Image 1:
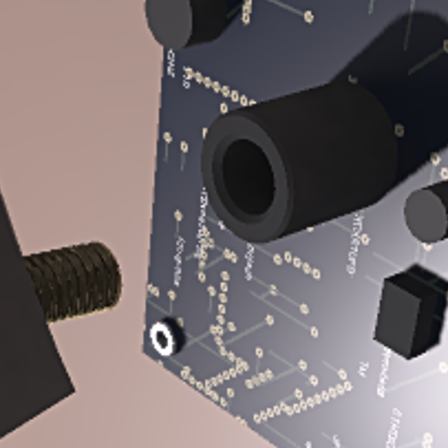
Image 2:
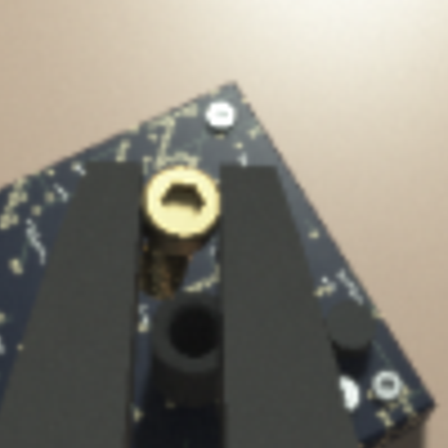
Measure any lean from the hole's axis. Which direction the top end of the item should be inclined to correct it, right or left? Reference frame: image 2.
It should be inclined to the left.

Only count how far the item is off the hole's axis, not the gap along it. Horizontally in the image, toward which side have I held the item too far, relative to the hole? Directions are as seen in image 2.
The left.

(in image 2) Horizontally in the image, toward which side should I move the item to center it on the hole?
The right.

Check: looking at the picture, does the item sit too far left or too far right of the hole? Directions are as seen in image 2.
Too far left
